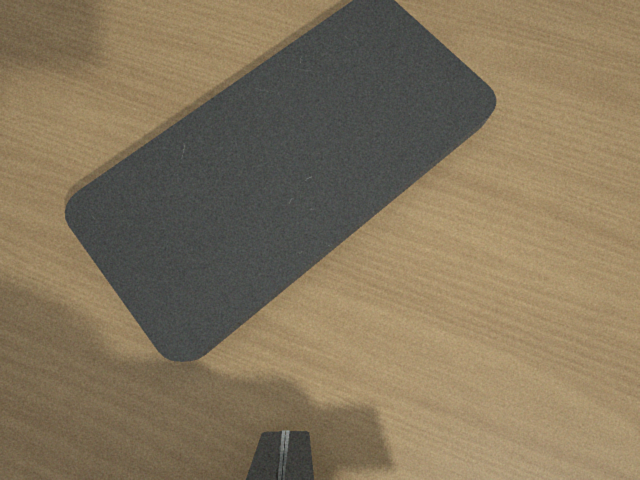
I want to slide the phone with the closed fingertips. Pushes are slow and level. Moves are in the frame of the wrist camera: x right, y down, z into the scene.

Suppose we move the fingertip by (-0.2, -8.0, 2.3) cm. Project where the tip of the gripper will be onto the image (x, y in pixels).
(286, 167)

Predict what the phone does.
It slides, and turns clockwise by about 15° (seen from above).
